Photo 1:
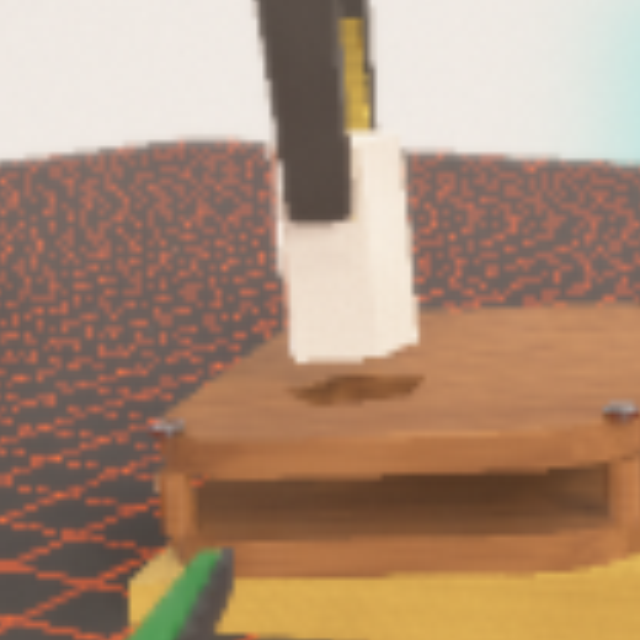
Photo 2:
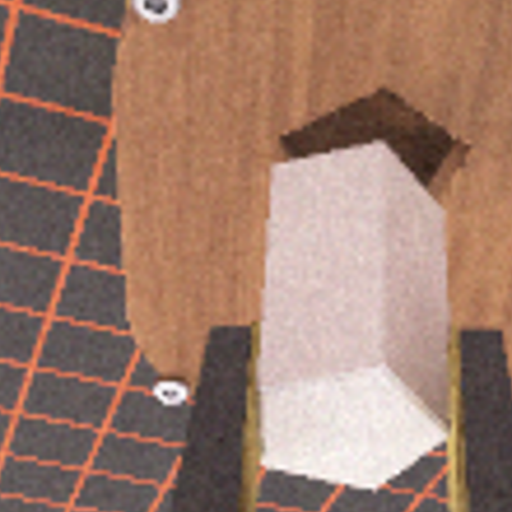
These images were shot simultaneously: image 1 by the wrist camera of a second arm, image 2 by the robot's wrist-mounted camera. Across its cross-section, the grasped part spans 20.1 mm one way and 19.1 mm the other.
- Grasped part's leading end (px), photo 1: (349, 351)
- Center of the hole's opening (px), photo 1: (357, 388)
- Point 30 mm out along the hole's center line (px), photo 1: (338, 193)
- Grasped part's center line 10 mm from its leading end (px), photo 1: (342, 286)
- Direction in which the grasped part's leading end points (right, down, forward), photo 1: [0.08, 0.97, 0.21]
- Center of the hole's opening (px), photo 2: (374, 167)
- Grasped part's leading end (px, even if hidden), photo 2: (349, 205)
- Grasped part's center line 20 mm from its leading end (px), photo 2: (347, 340)
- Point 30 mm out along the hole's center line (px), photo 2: (374, 368)
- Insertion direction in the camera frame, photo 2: [0.02, -0.77, 0.63]
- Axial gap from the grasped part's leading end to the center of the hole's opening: 6.4 mm
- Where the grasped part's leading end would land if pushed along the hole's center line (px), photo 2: (350, 166)
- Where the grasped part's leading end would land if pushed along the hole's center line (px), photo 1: (353, 392)
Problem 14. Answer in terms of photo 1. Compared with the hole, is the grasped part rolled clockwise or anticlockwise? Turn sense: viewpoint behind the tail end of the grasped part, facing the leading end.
Clockwise
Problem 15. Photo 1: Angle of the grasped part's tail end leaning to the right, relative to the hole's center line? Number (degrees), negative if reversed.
0.0
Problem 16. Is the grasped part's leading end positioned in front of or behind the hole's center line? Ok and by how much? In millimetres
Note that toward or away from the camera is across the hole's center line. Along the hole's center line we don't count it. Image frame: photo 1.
2.7 mm in front
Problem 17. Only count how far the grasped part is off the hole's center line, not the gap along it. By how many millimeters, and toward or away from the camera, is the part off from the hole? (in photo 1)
2.7 mm toward the camera.
